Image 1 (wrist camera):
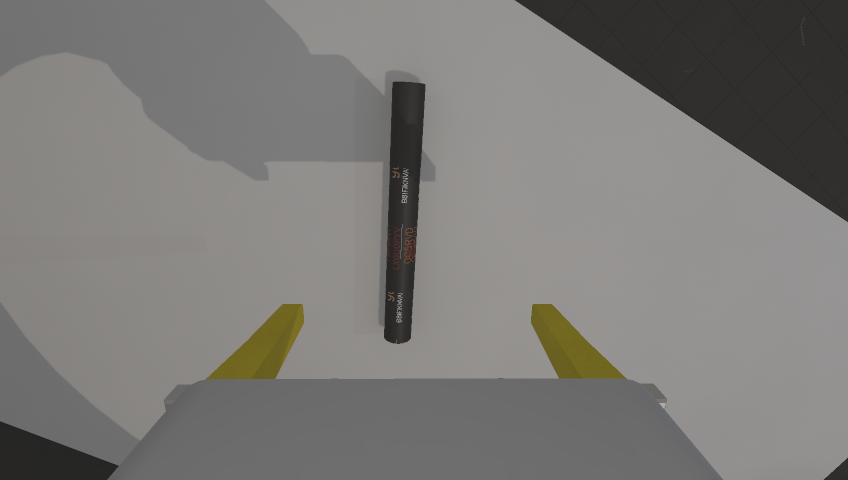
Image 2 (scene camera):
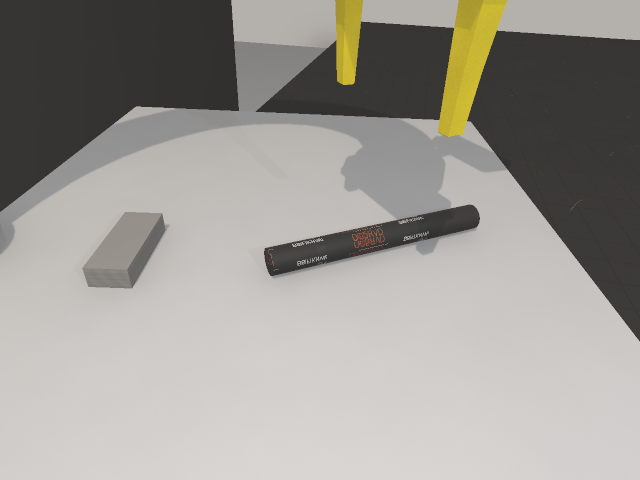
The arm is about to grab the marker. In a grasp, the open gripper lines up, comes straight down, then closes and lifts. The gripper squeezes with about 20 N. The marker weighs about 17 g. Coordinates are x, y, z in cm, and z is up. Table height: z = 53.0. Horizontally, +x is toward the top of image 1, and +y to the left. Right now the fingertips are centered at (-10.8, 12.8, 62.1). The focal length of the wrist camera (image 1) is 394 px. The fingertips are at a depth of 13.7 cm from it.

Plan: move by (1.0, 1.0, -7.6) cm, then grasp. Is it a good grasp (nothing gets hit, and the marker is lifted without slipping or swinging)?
No
